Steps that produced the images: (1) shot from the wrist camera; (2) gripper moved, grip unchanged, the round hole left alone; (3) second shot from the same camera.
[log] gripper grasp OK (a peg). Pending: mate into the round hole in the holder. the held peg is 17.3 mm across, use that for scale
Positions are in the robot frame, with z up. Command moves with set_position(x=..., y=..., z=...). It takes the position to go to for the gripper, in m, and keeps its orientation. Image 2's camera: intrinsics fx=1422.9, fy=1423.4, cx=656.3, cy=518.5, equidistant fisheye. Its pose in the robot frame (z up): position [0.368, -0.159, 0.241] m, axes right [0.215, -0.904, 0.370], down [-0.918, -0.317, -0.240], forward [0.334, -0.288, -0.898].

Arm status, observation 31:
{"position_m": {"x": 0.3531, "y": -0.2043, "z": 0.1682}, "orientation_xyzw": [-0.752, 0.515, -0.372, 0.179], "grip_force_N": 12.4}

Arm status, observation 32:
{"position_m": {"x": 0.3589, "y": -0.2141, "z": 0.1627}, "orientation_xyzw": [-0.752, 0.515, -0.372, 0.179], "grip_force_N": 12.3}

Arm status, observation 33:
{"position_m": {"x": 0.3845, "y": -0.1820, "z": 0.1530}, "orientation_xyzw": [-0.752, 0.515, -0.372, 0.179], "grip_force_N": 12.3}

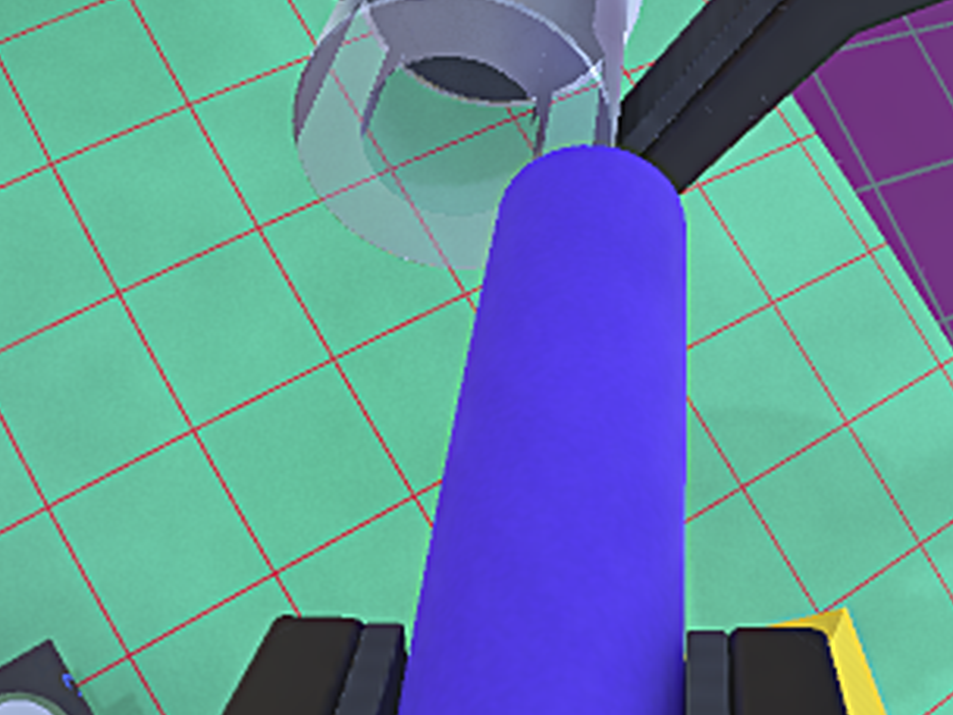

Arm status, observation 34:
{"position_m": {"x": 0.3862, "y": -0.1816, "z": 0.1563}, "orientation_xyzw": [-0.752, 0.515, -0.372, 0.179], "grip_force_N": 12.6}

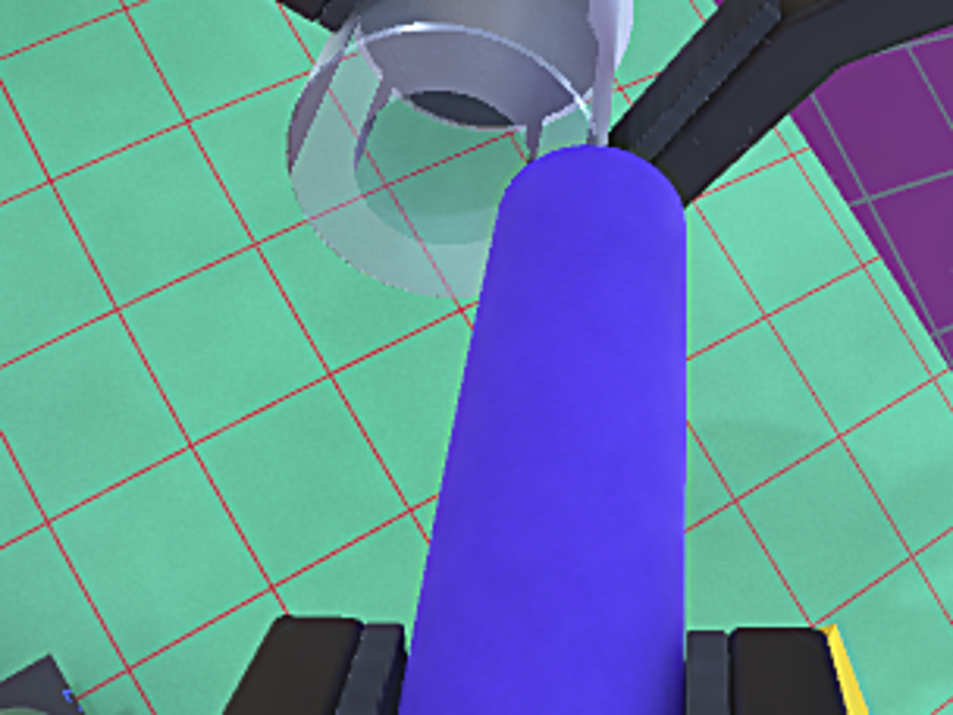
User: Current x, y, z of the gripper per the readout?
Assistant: {"x": 0.3862, "y": -0.1816, "z": 0.1563}

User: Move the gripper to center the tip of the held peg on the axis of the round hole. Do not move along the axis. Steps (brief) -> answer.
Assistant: Now at {"x": 0.3862, "y": -0.1816, "z": 0.1563}
Move by {"x": -0.0026, "y": 0.0139, "z": -0.0050}
x: 0.3862 - 0.0026 = 0.3836
y: -0.1816 + 0.0139 = -0.1677
z: 0.1563 - 0.0050 = 0.1513
So: set_position(x=0.3836, y=-0.1677, z=0.1513)

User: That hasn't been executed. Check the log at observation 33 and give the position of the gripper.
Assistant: {"x": 0.3845, "y": -0.1820, "z": 0.1530}
